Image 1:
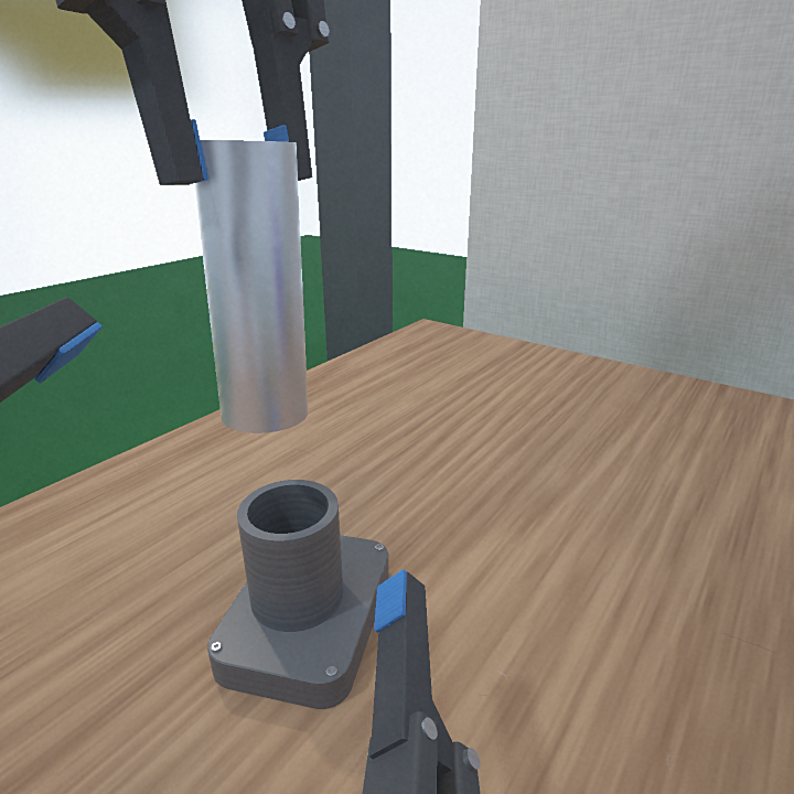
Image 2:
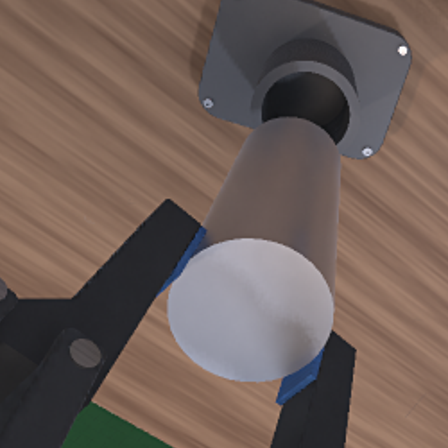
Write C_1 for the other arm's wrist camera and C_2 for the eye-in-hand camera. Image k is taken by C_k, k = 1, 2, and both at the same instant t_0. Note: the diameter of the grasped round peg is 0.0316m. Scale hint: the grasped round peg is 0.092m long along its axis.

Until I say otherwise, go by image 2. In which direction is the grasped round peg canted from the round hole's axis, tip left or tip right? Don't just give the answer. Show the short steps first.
Tip at [290, 165]
50 mm back along its center line: [274, 227]
If it were straight, that would be at [282, 232]
The difference has a component of 8.7 px left
At about 4.09 px/mm, that's 8.7 / 4.09 = 2.1 mm
Its rear end leans asin(2.1 / 50) = 2° that way, so its tip points right
=> Right

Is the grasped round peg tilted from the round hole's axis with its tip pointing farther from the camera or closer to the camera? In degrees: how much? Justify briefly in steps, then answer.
Tip at [290, 165]
50 mm back along its center line: [274, 227]
If it were straight, that would be at [282, 232]
The difference has a component of 4.0 px closer to the camera
At about 3.65 px/mm, that's 4.0 / 3.65 = 1.1 mm
Its rear end leans asin(1.1 / 50) = 1° that way, so its tip points farther from the camera
=> Farther, 1 deg

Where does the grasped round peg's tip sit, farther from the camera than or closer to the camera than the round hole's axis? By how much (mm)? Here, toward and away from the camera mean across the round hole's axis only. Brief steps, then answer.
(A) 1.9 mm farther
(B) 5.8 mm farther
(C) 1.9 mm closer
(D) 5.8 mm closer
Image 2: tip at [290, 165], round hole at [306, 114]
Image 1: tip at [265, 413], round hole at [288, 507]
Let g be the gap along the axis, d the offset away from image 2's camera, and s the offset to the right in image 2
s ≈ -3.5 mm
In image 2 it looks 16.3 mm out along the axis: 0.27 g + 0.96 d + 0.02 s = 16.3
In image 1 it looks 35.3 mm out along the axis: 0.81 g + 0.16 d - 0.57 s = 35.3
Solving: g = 40.0 mm, d = 5.8 mm
=> B
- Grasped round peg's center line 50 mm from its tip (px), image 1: [254, 279]
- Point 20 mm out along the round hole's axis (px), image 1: [283, 465]
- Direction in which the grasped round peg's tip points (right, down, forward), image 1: [-0.02, 0.92, 0.40]
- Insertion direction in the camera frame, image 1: [0.00, 0.90, 0.43]
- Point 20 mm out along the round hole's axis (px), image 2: [304, 130]
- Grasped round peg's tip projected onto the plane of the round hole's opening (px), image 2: [294, 129]
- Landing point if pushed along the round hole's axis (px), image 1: [275, 502]
